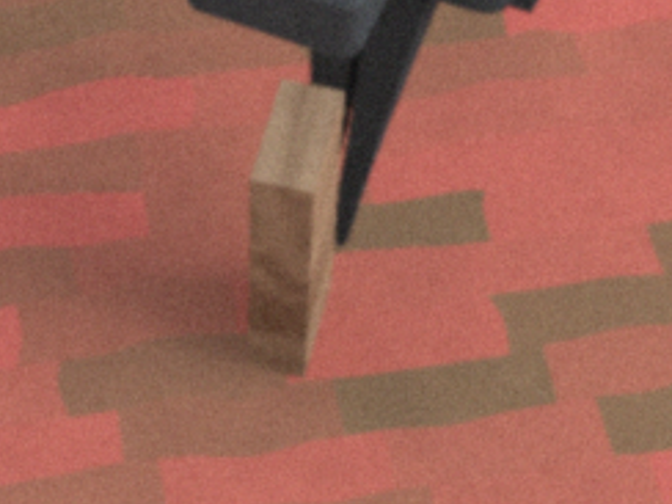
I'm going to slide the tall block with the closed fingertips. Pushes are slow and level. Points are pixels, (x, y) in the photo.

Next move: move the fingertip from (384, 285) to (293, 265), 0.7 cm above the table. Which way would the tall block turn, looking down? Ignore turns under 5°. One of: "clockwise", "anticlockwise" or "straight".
anticlockwise
